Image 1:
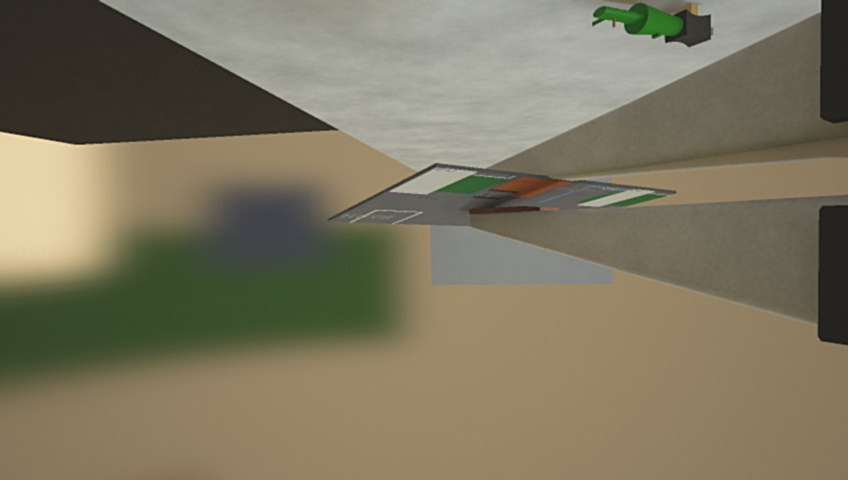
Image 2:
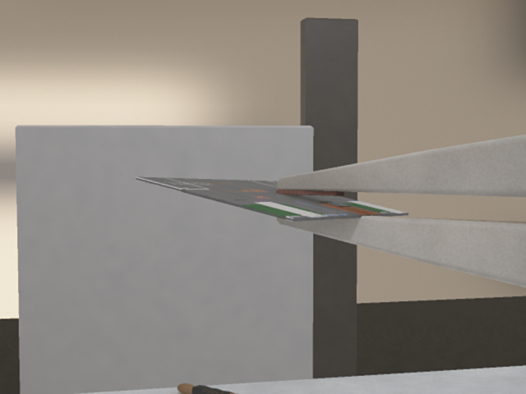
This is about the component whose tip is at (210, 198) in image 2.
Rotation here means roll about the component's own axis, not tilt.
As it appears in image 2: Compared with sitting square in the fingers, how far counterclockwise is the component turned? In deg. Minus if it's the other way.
-11
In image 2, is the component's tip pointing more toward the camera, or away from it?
toward
